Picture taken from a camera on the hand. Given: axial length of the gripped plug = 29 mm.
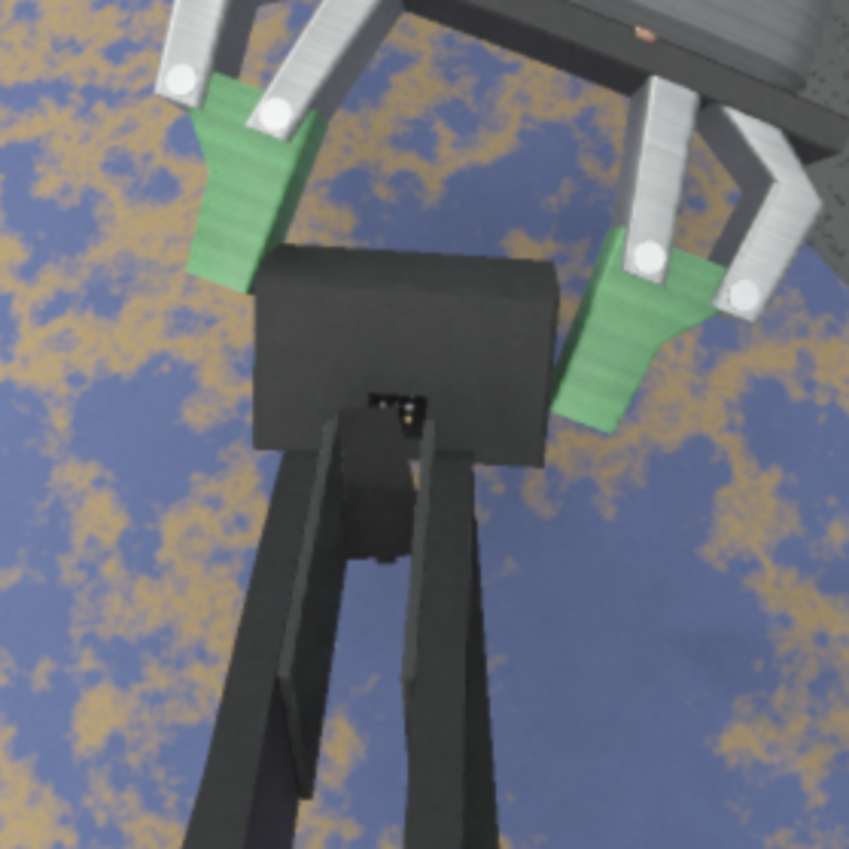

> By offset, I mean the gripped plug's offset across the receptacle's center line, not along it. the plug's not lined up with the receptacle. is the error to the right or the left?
to the left
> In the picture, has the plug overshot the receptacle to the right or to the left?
It has overshot to the left.
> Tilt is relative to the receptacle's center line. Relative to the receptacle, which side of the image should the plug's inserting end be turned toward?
Right
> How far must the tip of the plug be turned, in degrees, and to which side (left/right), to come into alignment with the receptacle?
9 degrees, right
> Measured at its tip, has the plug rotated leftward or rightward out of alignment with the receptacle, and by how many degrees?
Leftward, 9°
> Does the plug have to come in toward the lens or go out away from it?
out
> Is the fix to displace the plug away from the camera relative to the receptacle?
Yes
